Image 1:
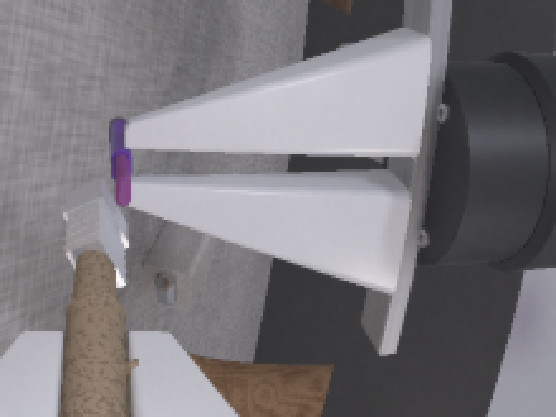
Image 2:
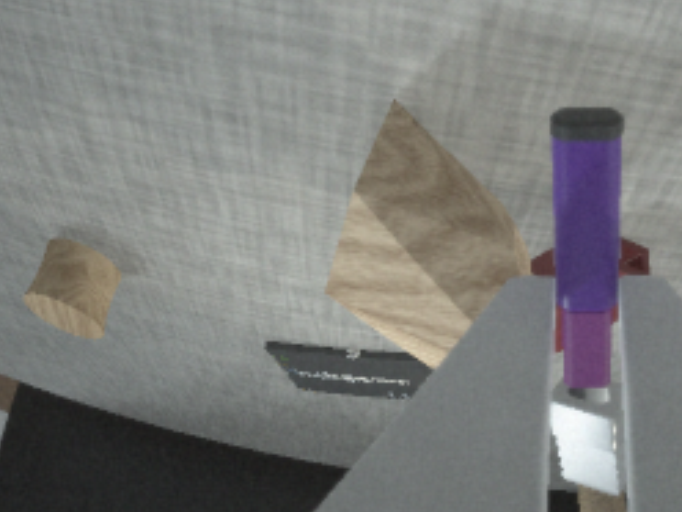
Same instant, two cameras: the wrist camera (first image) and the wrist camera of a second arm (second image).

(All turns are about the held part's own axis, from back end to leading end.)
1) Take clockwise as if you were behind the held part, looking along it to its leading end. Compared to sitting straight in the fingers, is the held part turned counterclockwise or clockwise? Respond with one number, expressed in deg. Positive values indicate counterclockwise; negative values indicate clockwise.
26.6

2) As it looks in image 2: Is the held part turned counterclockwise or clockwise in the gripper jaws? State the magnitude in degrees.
26.6° clockwise

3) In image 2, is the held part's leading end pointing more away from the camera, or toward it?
toward
